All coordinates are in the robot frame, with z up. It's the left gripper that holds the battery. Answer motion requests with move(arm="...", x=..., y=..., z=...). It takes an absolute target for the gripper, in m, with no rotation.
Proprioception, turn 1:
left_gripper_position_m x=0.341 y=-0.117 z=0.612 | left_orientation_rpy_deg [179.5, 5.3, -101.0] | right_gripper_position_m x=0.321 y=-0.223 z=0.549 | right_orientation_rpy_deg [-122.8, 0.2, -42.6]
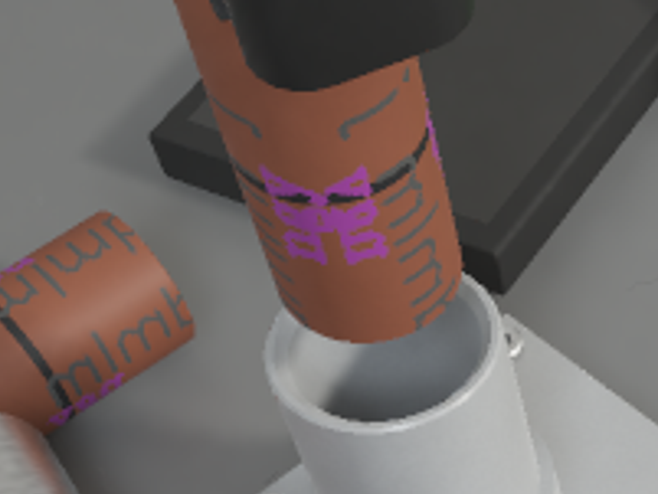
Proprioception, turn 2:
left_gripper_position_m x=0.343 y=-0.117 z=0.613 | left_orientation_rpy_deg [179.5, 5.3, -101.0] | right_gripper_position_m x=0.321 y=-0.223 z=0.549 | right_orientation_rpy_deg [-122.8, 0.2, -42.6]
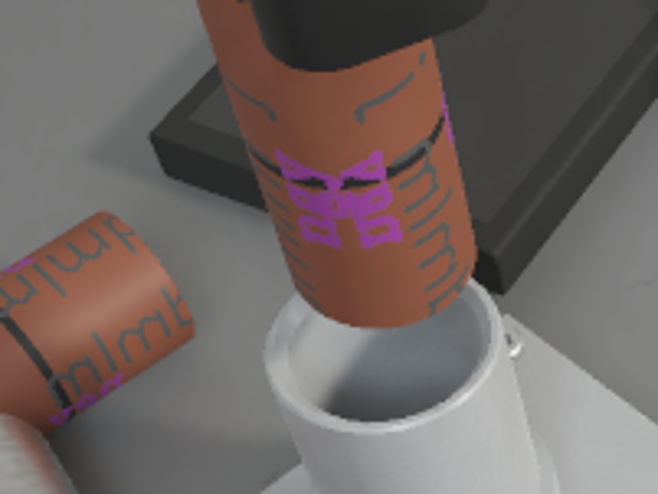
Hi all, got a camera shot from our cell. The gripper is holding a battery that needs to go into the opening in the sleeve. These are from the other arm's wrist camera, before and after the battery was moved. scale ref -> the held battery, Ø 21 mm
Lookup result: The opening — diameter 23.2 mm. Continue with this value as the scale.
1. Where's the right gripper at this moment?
x=0.321 y=-0.223 z=0.549
